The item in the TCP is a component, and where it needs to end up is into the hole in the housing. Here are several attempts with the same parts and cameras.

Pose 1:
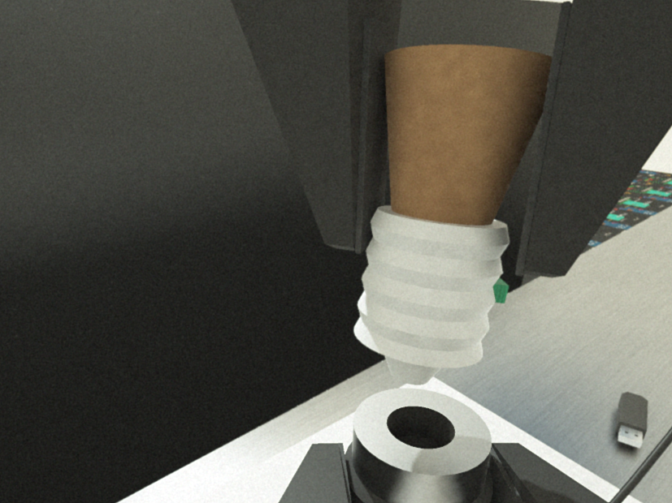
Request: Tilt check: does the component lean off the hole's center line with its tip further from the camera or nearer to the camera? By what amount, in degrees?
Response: 6.8° nearer
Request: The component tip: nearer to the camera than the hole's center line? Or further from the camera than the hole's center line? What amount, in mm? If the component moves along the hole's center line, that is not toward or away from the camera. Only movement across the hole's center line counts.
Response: 0.2 mm further
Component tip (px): (409, 375)
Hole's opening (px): (420, 426)
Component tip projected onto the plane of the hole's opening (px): (405, 422)

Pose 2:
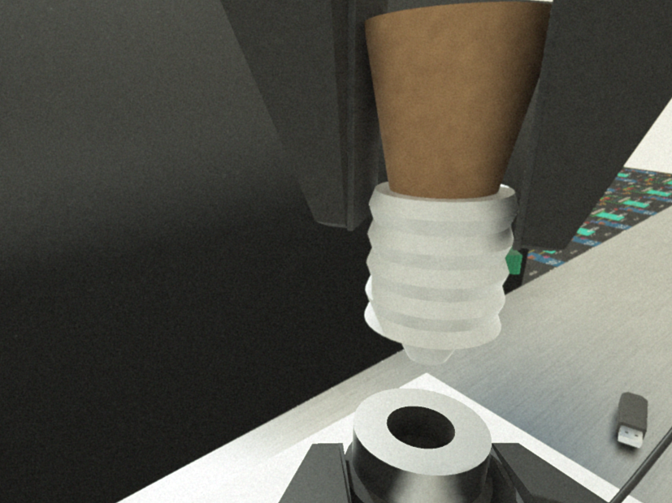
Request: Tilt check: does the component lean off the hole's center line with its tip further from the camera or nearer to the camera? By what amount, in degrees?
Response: 0.3° nearer
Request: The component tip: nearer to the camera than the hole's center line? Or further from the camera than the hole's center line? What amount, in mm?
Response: 0.2 mm further
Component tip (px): (427, 355)
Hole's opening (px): (420, 426)
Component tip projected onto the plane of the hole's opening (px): (419, 425)

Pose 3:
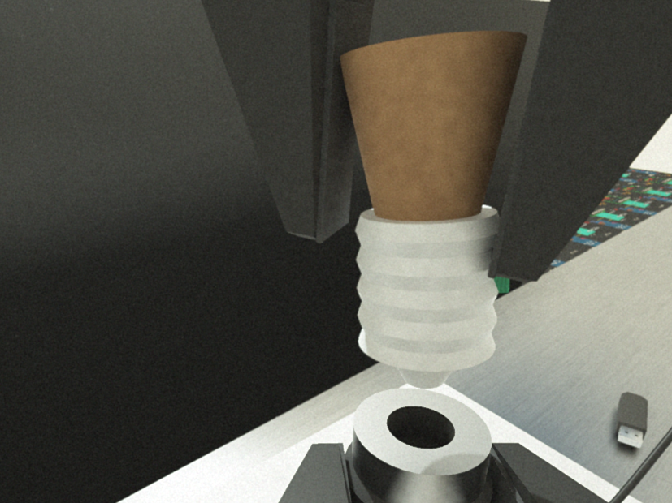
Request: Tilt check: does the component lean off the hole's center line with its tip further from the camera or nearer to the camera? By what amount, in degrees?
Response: 3.5° nearer
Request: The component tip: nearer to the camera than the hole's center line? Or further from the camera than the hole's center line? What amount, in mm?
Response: 2.1 mm nearer
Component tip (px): (424, 379)
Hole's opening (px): (420, 426)
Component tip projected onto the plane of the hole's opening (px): (418, 433)
